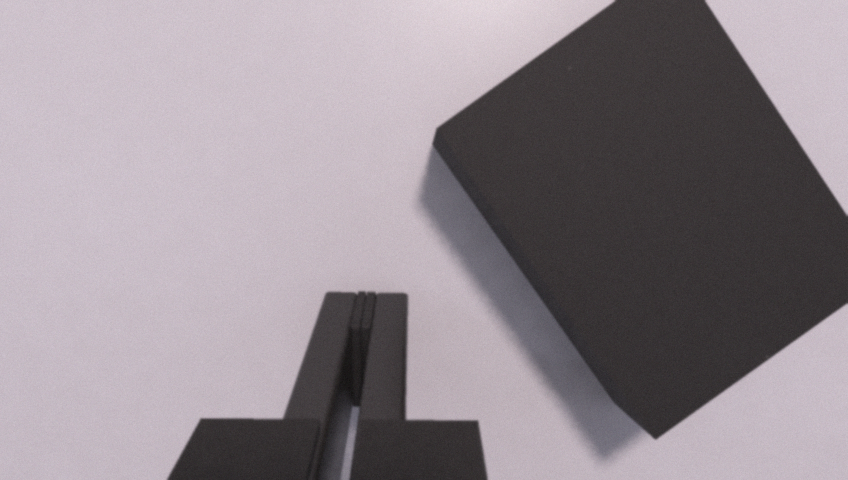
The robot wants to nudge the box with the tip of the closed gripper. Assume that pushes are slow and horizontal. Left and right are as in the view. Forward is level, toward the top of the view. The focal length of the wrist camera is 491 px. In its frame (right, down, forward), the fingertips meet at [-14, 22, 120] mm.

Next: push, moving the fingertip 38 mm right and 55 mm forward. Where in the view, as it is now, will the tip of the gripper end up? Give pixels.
[525, 104]

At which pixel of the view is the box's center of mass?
[641, 204]

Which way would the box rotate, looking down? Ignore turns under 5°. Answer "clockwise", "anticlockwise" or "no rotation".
clockwise

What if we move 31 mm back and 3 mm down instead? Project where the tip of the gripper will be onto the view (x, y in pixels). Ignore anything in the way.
[369, 449]

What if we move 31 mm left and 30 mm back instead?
[240, 452]
